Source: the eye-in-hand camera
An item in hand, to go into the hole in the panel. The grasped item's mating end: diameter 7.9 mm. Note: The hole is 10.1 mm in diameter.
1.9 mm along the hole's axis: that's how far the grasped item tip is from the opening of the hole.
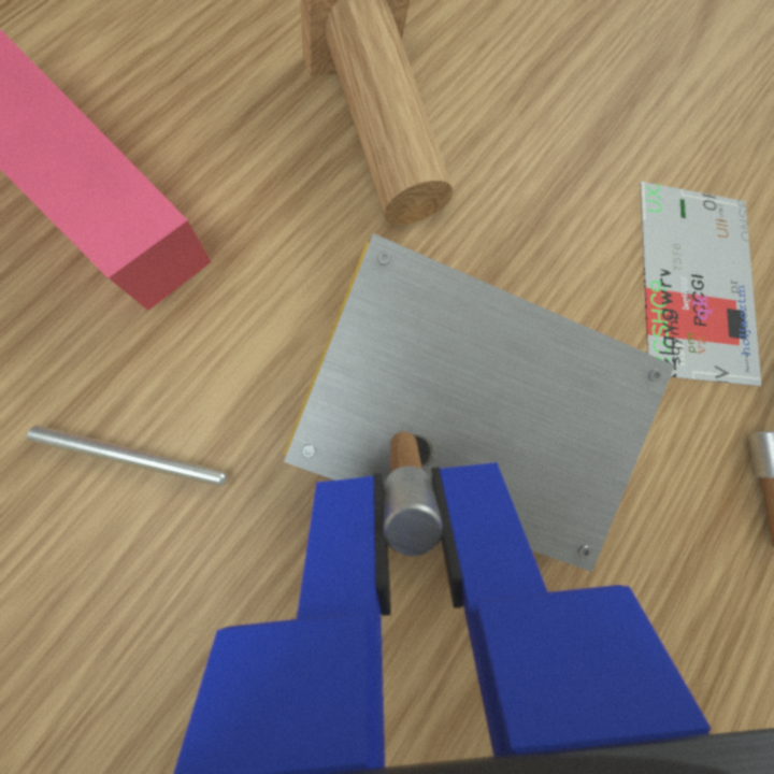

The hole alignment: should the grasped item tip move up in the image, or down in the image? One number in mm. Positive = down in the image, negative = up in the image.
+3

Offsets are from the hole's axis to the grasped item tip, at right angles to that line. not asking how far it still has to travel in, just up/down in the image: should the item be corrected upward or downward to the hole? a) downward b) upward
a

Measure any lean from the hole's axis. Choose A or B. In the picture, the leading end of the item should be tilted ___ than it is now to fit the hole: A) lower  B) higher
A

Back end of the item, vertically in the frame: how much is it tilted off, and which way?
10.7°, down

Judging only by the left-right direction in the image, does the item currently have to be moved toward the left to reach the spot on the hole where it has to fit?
No

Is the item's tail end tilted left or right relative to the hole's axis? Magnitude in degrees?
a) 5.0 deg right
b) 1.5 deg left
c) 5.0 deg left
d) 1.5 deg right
c

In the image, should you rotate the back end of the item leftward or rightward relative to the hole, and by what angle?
Rightward, 5.0°

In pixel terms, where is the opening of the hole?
[415, 453]

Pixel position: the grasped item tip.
[403, 443]

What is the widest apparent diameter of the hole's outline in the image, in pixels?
34 px

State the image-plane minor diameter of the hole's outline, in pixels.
32 px

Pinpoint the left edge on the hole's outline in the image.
[398, 453]

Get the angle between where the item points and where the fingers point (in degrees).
19.0 deg

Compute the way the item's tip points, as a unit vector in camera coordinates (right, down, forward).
[-0.01, -0.24, 0.97]

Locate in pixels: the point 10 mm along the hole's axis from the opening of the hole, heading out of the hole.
[420, 460]

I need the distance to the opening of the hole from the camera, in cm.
12.3 cm

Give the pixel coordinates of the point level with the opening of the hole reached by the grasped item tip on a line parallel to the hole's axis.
[402, 442]
